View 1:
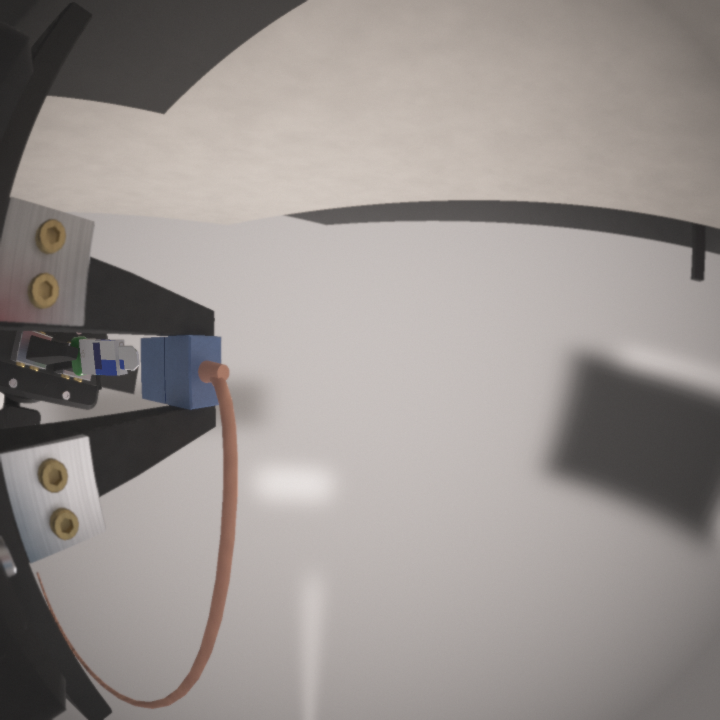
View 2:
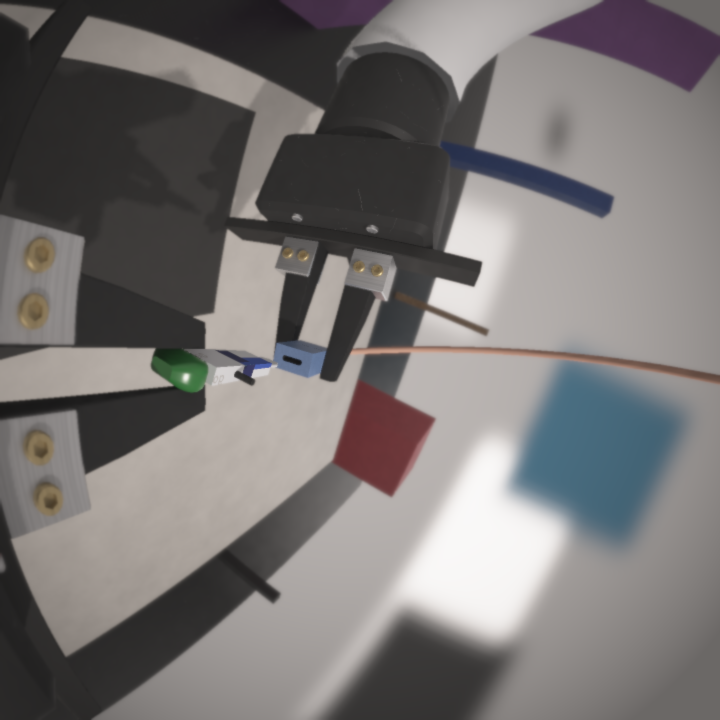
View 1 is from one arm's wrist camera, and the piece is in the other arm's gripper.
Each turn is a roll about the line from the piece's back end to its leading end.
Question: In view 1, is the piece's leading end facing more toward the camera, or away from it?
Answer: Toward
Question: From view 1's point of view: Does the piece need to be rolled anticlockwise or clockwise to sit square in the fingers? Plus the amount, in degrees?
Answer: Clockwise, 21°
